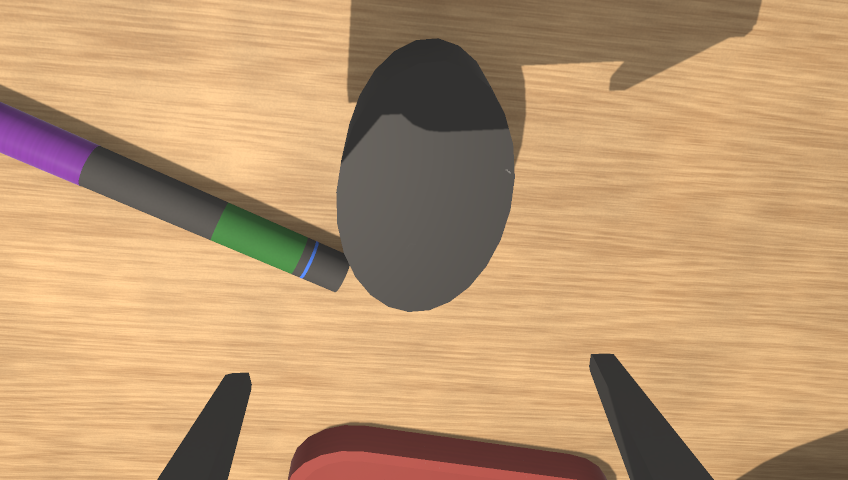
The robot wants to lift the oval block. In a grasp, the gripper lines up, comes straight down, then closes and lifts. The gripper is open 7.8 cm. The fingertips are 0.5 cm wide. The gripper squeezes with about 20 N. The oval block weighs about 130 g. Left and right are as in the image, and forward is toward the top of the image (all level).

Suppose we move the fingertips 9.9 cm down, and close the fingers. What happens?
It's held firmly, and lifts cleanly.

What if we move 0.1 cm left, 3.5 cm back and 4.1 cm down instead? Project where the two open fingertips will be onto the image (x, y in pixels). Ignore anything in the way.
(291, 370) and (534, 357)

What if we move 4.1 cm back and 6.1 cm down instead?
(305, 343) and (524, 332)

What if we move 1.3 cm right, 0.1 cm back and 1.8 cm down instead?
(315, 332) and (617, 317)

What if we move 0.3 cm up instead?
(247, 388) and (593, 369)

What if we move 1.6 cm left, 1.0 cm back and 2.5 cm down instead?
(217, 340) and (501, 325)

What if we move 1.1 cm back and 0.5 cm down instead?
(261, 398) and (577, 381)

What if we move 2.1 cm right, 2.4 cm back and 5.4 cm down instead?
(359, 315) and (594, 303)
